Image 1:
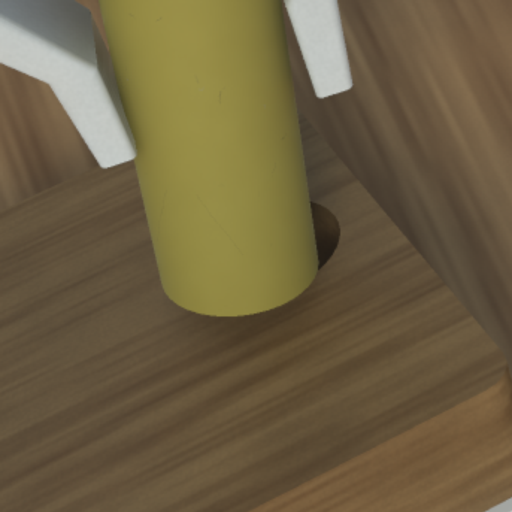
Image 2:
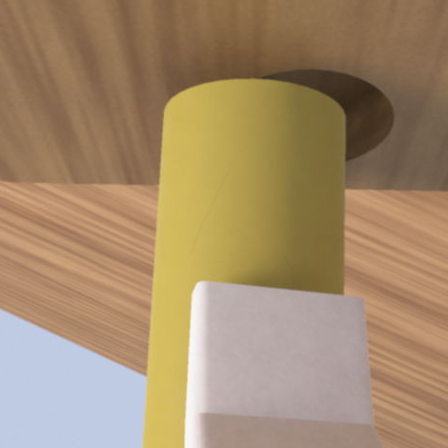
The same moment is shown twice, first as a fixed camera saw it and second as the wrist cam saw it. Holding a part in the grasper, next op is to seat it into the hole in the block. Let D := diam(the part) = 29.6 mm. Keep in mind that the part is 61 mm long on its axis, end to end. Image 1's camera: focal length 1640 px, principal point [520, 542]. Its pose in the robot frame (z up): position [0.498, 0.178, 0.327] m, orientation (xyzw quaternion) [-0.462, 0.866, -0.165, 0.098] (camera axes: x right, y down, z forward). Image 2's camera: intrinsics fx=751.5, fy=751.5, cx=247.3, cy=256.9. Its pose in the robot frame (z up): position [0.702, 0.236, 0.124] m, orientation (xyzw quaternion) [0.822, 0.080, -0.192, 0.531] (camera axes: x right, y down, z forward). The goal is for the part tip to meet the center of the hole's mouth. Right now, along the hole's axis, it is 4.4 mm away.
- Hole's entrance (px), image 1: [265, 248]
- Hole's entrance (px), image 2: [306, 123]
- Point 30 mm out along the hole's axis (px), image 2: [307, 282]
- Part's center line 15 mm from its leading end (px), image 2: [251, 207]
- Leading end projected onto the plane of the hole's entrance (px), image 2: [255, 97]
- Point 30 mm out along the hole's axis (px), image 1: [213, 119]
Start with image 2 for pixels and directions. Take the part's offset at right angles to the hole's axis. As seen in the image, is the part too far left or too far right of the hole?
Too far left
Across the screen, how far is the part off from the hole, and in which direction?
8.8 mm to the left
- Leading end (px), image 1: [240, 269]
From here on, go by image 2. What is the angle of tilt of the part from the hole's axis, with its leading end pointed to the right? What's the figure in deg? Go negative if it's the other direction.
0.9
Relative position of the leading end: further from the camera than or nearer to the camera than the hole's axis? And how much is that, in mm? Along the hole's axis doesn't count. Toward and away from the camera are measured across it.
7.5 mm nearer
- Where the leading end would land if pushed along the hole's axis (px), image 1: [247, 287]
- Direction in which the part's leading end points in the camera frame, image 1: [0.03, 0.72, 0.69]
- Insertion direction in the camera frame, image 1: [0.20, 0.65, 0.73]
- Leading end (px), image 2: [254, 119]
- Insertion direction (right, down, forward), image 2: [0.03, -0.92, 0.40]
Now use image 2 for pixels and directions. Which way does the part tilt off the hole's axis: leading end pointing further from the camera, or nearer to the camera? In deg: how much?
10.6° nearer
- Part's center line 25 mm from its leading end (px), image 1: [218, 152]
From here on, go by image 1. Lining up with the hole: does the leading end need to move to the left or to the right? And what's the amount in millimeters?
6.1 mm right
